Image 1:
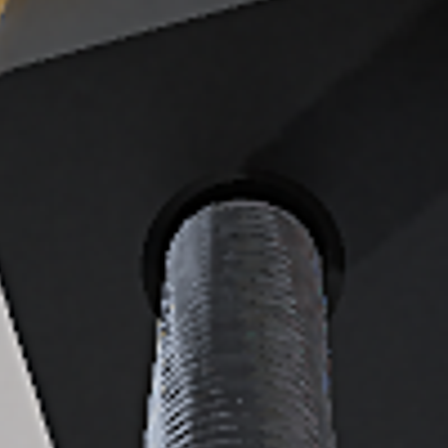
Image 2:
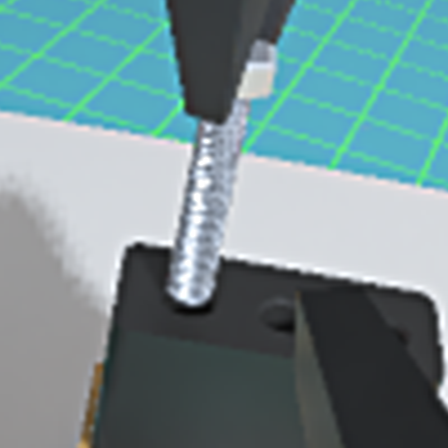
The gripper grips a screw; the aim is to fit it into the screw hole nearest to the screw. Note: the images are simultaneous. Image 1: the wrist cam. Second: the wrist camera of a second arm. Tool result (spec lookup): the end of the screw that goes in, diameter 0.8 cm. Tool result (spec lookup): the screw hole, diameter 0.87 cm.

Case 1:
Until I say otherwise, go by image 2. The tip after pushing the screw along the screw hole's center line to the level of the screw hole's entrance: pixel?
(187, 298)

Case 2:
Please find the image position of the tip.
(188, 290)

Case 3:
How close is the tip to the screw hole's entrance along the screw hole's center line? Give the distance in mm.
1.6 mm

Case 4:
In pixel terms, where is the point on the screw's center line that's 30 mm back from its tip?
(218, 141)

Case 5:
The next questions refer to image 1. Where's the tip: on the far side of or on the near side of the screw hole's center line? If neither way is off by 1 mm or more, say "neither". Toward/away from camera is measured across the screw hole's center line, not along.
neither

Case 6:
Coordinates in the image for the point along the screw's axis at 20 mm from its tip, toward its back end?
(240, 420)

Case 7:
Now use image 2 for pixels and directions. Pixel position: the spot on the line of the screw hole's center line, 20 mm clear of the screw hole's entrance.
(207, 202)

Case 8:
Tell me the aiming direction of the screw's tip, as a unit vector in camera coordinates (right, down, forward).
[-0.12, 0.80, 0.59]

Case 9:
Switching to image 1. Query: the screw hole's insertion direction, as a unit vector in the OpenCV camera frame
[0.03, -0.44, 0.90]

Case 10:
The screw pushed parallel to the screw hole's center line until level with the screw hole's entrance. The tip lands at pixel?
(243, 262)

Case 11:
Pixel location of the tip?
(243, 272)

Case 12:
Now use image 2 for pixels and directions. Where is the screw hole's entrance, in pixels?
(188, 299)

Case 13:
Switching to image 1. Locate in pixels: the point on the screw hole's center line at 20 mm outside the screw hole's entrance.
(241, 411)

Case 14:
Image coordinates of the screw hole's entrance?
(243, 267)

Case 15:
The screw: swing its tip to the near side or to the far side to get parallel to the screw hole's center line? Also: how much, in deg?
Far side, 0.3°
